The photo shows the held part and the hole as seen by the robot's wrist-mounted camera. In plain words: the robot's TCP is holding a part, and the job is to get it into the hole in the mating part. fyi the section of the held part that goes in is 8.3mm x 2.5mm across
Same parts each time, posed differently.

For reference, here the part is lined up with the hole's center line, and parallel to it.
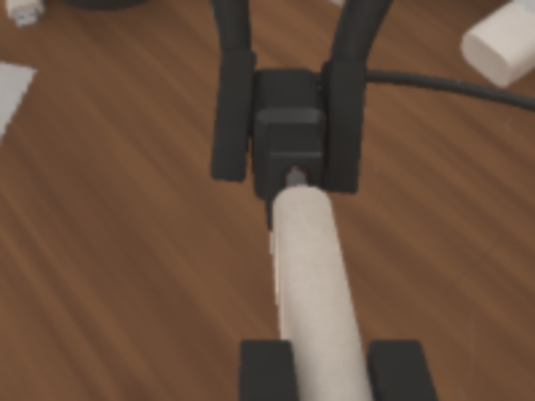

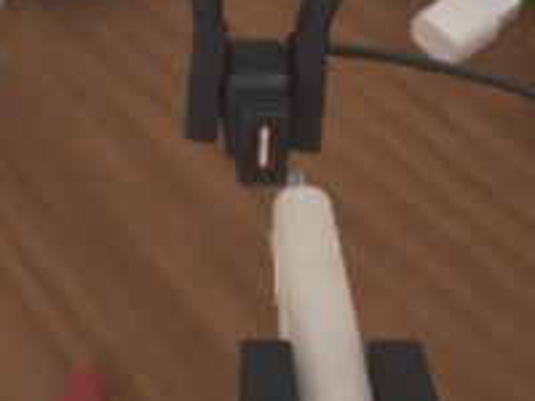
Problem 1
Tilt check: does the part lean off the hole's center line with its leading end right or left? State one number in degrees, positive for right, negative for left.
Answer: 3
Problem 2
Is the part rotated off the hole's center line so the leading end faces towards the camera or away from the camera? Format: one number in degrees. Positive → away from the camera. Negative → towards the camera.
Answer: 1
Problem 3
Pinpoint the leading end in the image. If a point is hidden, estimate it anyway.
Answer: [295, 194]
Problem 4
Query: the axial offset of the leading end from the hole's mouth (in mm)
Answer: 12.0 mm

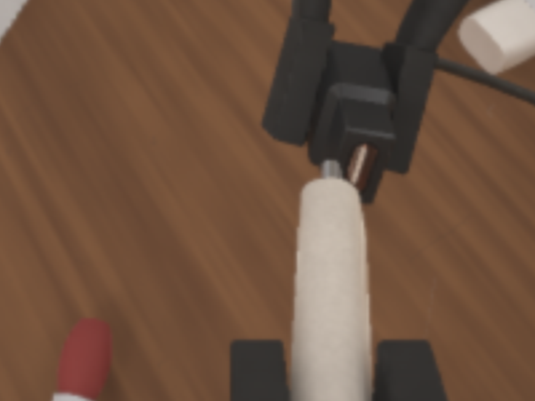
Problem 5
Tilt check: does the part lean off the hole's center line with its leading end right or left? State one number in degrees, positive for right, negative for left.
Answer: 6
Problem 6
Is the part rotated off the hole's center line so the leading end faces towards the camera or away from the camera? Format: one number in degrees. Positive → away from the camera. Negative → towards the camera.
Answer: 3
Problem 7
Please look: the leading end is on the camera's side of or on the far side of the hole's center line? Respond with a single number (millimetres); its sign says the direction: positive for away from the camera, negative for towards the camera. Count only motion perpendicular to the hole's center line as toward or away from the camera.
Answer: -3.2
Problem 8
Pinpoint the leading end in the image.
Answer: [333, 182]
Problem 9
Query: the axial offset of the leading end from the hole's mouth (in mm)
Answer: 5.9 mm

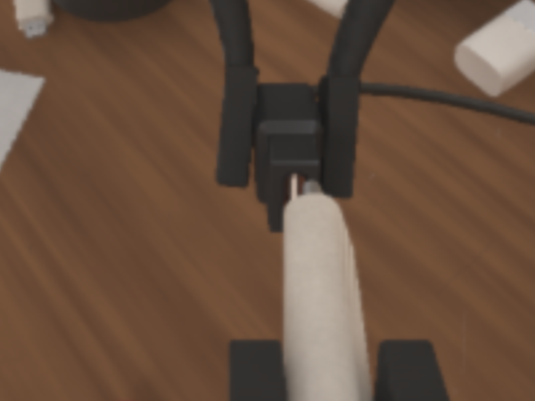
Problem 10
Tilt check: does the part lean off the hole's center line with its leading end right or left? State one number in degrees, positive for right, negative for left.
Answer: 4
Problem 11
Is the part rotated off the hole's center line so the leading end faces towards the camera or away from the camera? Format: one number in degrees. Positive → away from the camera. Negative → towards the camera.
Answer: 3
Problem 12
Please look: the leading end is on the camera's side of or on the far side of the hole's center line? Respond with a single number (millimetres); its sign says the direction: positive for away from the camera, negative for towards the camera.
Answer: -5.2
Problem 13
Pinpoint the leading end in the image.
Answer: [317, 204]
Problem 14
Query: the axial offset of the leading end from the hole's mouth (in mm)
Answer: 9.3 mm

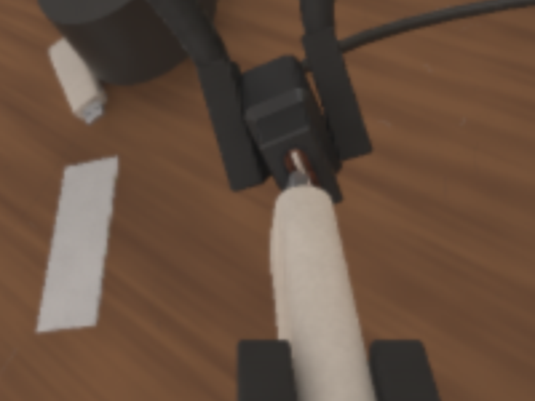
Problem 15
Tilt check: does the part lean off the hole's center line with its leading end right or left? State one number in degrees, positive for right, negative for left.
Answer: 3
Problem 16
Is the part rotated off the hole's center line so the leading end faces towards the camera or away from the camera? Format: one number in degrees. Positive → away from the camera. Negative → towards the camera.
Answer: -3
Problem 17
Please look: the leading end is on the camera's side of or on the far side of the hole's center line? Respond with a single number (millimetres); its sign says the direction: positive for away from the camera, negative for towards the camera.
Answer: 2.2
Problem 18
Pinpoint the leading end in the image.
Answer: [295, 194]
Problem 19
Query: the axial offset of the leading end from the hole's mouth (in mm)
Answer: 0.9 mm

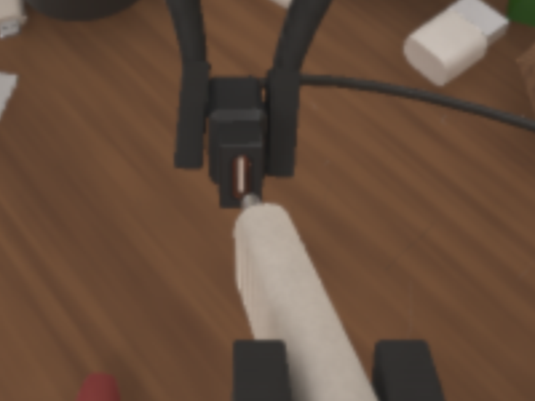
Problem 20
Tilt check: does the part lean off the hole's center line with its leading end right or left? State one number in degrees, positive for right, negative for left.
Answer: -8
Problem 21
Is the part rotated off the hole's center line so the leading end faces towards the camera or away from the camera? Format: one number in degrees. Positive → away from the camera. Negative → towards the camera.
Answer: 5
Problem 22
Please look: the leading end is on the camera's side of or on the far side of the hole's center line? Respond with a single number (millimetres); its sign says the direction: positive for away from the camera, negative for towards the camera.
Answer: -11.2
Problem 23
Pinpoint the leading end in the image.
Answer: [250, 219]
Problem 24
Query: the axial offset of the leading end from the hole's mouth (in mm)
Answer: 26.1 mm
